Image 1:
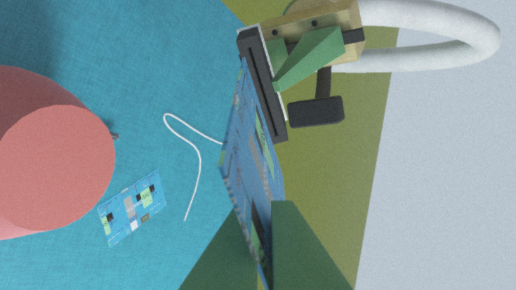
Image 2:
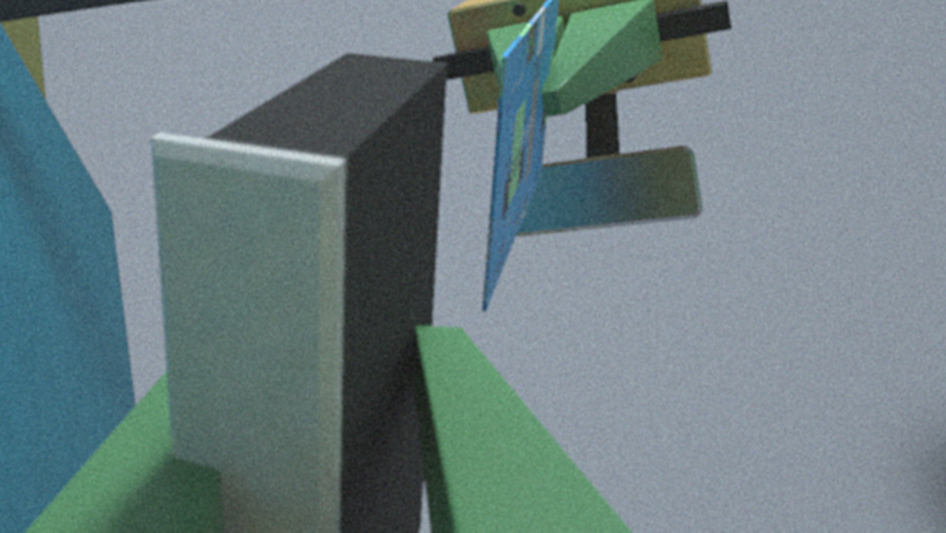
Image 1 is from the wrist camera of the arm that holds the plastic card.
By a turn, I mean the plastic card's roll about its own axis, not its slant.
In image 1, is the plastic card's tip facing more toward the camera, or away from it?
away
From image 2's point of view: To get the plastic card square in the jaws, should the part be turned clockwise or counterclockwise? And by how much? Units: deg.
counterclockwise, 16°
